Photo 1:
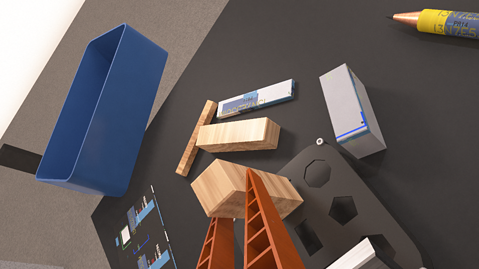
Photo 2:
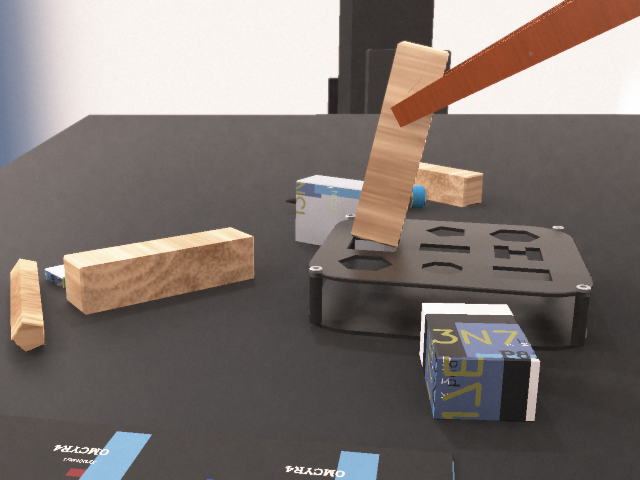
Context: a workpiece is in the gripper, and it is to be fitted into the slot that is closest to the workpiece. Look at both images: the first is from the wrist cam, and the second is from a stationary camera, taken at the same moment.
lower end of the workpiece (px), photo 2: (375, 236)
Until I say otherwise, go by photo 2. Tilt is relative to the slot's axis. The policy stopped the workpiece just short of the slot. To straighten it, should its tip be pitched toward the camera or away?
Its tip should be pitched toward the camera.
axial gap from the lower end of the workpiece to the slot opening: 3.4 mm
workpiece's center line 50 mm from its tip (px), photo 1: (247, 192)
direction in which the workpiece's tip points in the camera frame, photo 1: [0.54, 0.22, 0.81]
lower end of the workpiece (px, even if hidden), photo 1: (284, 198)
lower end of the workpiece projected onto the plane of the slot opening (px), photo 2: (375, 243)
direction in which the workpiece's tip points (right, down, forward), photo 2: [-0.22, 0.93, 0.31]
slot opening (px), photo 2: (374, 243)
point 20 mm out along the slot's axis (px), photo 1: (270, 192)
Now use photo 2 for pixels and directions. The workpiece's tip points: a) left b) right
a
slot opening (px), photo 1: (286, 199)
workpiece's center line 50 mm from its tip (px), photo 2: (404, 127)
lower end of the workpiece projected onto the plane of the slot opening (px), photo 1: (287, 199)
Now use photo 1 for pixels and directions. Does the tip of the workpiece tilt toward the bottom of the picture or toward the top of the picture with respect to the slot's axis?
up
